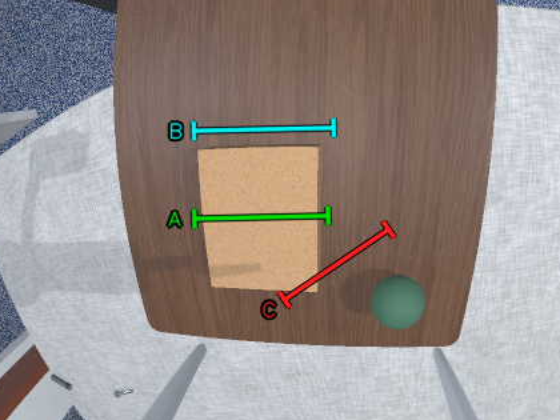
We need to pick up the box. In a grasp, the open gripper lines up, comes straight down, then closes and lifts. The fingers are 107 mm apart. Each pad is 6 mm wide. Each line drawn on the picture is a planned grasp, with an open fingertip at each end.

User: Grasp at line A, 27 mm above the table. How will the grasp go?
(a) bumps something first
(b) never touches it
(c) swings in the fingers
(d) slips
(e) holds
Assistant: e
